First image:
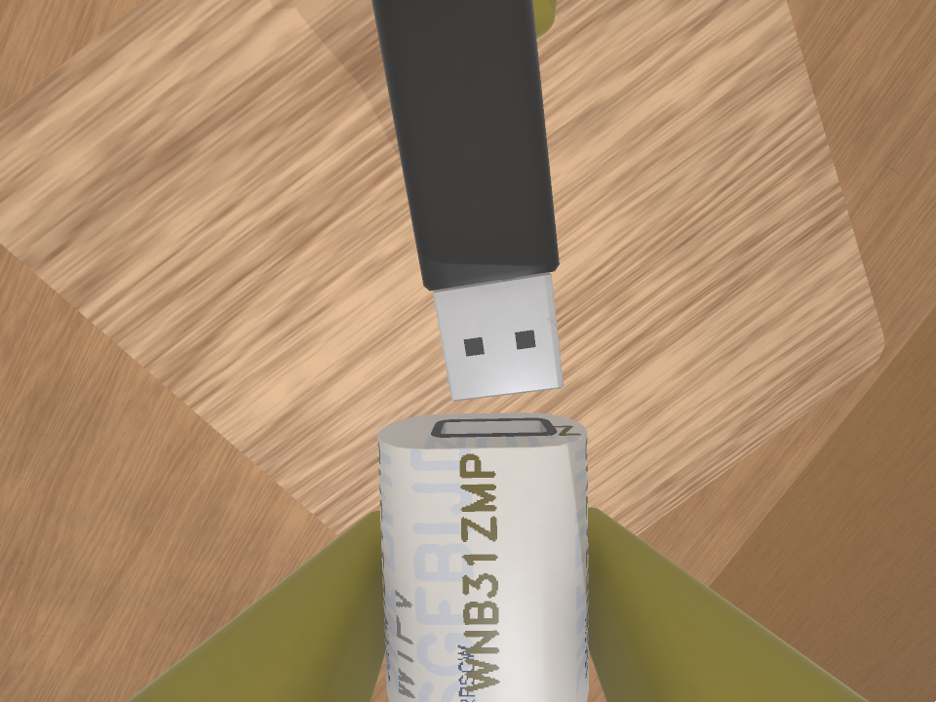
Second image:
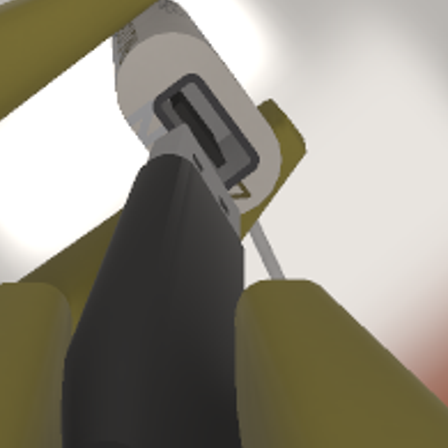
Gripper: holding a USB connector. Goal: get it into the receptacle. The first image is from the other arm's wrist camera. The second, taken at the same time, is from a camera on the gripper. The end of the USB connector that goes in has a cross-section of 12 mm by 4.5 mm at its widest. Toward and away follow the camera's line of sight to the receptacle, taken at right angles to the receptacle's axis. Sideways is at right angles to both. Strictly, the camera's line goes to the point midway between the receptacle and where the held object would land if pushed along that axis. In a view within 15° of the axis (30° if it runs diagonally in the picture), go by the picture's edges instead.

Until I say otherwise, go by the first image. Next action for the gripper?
Tilt the USB connector's back end 7° right and 9° away from the camera, pivoting on its tip. Roll it 4° counterclockwise, as seen from its back end. Move the USB connector 1.7 mm left and 3.3 mm away from the camera. Then push it straight in.
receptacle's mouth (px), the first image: (493, 427)
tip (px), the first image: (506, 388)
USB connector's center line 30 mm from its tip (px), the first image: (464, 90)
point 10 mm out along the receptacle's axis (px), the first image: (491, 346)
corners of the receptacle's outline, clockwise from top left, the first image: (444, 422), (540, 420), (548, 432), (439, 434)
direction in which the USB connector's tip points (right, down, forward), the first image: [0.15, 0.97, 0.18]
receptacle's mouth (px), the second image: (206, 133)
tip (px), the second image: (196, 175)
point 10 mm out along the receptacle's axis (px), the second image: (218, 162)
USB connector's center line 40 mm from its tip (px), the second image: (157, 401)
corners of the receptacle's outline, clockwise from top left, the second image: (159, 105), (192, 80), (252, 160), (219, 185)
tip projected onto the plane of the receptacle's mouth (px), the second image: (191, 159)
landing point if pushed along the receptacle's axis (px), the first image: (507, 435)
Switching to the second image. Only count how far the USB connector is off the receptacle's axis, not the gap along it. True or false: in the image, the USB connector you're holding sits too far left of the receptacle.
True
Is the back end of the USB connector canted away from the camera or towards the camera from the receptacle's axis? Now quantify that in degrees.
towards, 5°
